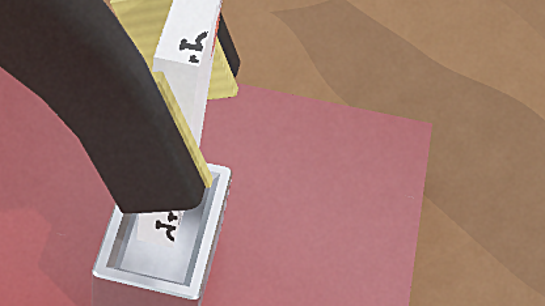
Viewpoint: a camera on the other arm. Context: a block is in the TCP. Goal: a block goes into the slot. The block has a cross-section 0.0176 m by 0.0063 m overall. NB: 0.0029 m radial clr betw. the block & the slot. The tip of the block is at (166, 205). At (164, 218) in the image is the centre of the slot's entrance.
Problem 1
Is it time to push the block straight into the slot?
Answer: Yes. It's lined up and straight, so guide it straight in.
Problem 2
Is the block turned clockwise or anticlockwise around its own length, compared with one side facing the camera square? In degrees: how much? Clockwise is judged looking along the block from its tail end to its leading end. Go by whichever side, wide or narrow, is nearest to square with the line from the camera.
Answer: Clockwise, 8°
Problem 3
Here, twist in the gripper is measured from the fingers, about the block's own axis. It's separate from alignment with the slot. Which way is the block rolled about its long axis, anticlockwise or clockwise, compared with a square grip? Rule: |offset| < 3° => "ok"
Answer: ok
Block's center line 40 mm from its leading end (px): (189, 28)
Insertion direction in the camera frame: [-0.01, 0.56, 0.83]
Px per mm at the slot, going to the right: 5.7
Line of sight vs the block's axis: 39°
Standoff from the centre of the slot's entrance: 3.8 mm
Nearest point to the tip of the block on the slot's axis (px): (166, 205)
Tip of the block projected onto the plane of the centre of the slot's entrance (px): (164, 218)
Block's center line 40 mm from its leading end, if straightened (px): (189, 28)
